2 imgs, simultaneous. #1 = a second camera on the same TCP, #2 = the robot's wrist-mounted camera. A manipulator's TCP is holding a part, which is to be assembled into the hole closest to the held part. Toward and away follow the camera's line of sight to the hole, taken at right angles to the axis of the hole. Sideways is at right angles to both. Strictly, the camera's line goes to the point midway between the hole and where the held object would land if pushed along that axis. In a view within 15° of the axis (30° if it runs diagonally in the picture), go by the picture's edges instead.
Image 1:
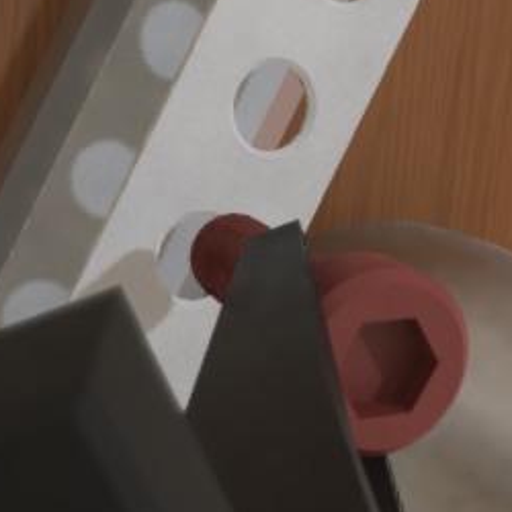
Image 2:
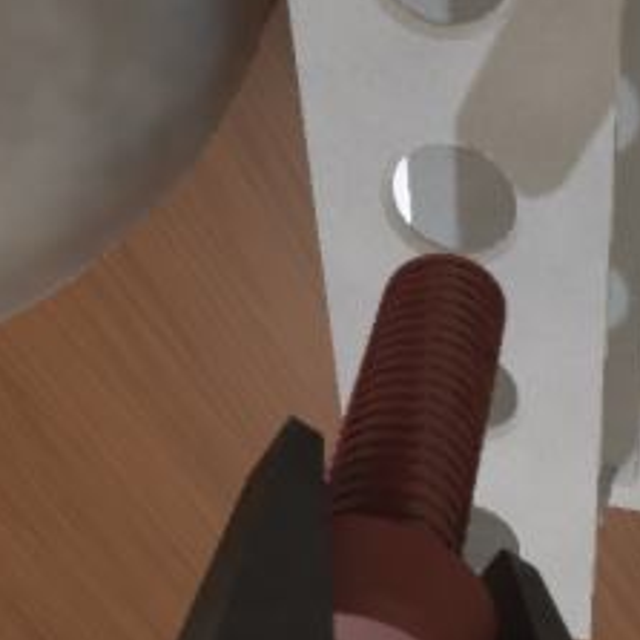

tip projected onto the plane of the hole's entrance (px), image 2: [480, 228]
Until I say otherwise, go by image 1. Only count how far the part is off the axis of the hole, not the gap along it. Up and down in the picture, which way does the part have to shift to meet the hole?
Down
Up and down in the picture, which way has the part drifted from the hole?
Up
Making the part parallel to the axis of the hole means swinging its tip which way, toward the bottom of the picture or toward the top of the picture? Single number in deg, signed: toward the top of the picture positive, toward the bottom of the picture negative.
-4.7
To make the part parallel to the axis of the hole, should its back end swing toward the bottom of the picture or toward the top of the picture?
up
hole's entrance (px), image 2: [451, 205]
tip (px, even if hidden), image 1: [230, 255]
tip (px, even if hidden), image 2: [445, 304]
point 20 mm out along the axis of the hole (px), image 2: [403, 300]
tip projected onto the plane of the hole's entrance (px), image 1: [191, 237]
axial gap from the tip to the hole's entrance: 16.1 mm
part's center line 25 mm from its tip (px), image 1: [279, 290]
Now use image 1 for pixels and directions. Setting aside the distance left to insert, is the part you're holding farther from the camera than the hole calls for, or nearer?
Nearer
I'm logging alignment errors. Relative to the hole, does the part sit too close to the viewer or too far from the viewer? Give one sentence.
It sits too close to the viewer.
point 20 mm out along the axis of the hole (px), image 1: [249, 283]
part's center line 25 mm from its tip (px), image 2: [413, 432]
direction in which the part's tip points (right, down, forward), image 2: [0.19, -0.66, 0.73]
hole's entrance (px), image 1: [200, 259]
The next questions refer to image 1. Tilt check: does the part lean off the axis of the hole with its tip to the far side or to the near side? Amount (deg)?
9.0 deg to the far side
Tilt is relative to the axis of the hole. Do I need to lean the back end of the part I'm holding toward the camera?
No.
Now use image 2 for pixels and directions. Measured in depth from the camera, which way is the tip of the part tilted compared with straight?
Away from the camera
